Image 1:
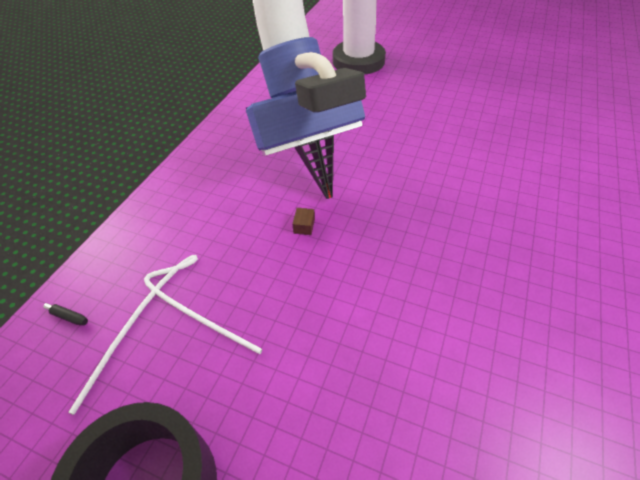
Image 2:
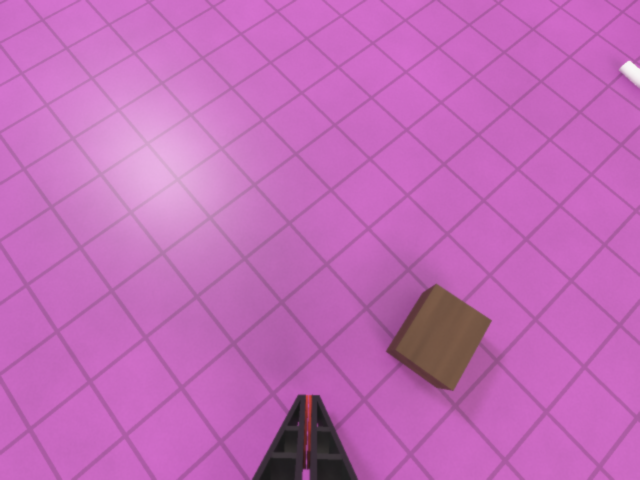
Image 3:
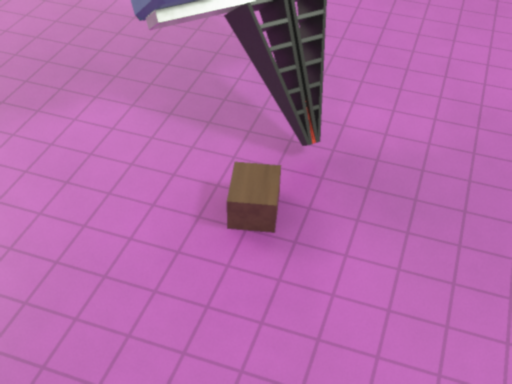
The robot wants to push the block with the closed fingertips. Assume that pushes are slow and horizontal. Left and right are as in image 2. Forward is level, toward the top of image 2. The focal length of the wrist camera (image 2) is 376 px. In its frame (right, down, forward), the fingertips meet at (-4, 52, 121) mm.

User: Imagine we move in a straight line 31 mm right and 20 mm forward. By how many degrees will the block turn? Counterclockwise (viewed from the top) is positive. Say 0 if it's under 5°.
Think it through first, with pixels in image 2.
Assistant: The push goes from (308, 402) to (399, 339).
In image 2, it goes mostly right.
The center of mass is at (436, 336).
The push's line passes above the center of mass.
Pushing right, above the center of mass, turns it clockwise.
Answer: -10
